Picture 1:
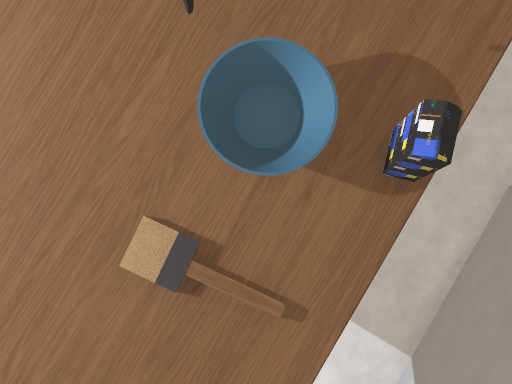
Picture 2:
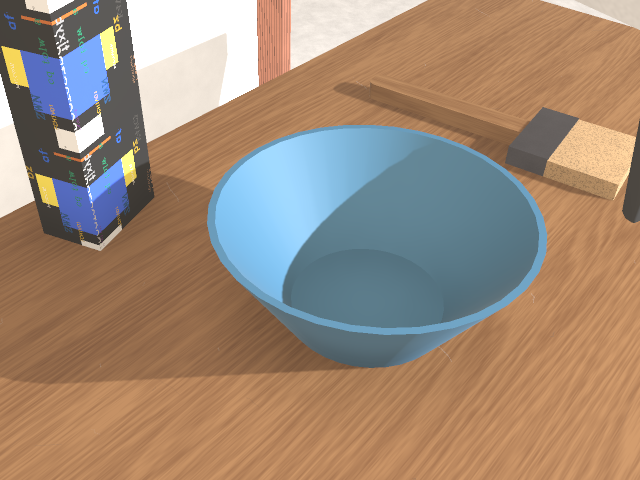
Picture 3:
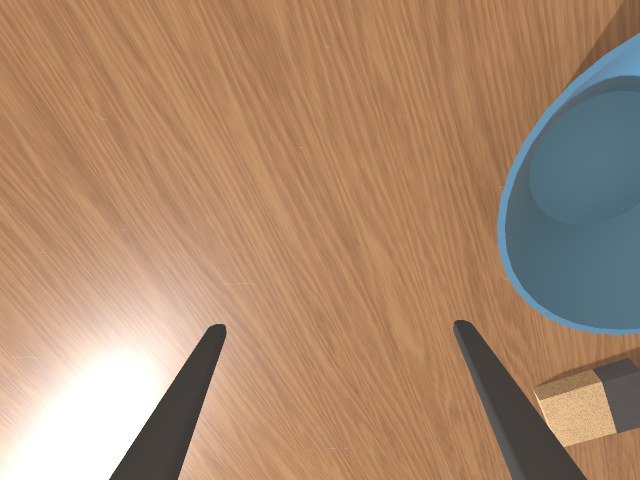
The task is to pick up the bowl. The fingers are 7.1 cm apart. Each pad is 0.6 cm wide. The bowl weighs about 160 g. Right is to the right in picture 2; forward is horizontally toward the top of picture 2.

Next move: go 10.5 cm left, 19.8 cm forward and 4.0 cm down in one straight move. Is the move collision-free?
Yes
